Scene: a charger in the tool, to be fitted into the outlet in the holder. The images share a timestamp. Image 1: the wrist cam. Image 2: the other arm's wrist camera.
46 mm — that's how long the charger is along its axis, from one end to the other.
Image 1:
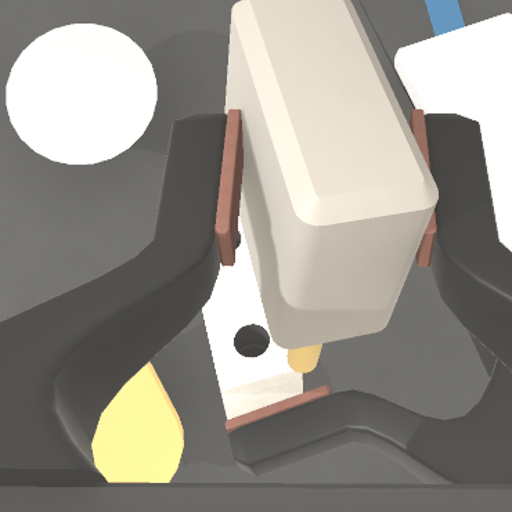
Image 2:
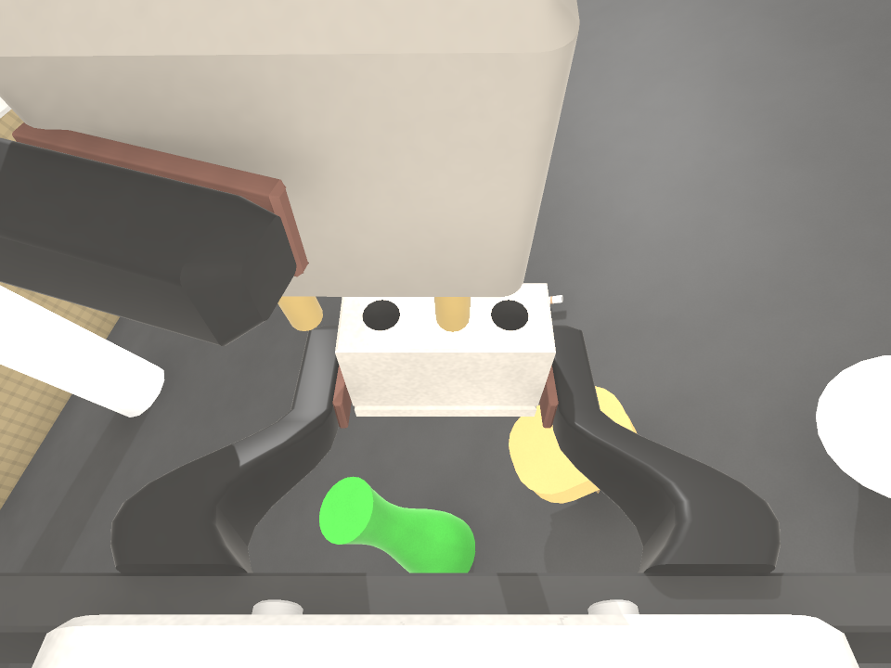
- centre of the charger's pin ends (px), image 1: (285, 300)
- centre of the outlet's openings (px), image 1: (237, 287)
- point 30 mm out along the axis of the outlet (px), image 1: (220, 173)
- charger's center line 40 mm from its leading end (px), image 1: (321, 119)
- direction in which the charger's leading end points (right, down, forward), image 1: [-0.13, 0.66, 0.74]
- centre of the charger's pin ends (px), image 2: (379, 318)
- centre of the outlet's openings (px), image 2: (445, 315)
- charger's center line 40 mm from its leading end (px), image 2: (296, 31)
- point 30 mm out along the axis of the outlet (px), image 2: (445, 146)
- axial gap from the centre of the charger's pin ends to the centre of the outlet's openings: 7.7 mm
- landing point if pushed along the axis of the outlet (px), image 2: (385, 348)
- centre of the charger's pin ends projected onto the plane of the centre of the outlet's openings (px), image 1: (286, 325)
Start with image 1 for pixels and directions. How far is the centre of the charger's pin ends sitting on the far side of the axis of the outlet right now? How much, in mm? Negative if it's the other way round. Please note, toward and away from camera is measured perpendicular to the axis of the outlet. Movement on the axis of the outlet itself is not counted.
-7.6
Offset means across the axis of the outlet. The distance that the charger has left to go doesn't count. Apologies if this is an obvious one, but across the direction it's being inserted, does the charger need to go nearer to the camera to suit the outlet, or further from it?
further
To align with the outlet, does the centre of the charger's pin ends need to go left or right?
left
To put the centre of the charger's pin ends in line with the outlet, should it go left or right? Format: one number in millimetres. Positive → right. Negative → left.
-7.0
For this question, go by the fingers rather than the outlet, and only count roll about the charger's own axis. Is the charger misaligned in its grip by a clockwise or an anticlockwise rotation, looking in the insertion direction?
Anticlockwise
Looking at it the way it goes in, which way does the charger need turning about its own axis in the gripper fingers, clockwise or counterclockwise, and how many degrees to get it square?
16° clockwise
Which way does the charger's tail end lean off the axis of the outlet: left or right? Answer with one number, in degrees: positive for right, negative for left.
8
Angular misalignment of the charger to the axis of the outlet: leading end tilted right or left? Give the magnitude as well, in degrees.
left, 8 degrees
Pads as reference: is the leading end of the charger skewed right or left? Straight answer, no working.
left
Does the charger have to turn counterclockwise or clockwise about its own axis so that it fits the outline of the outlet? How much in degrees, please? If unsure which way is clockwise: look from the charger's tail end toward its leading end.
counterclockwise, 1 degree
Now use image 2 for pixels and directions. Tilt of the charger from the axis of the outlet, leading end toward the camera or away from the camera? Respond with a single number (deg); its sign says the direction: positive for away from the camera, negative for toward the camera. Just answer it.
8
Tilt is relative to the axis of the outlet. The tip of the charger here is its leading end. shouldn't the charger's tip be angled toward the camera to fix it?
yes
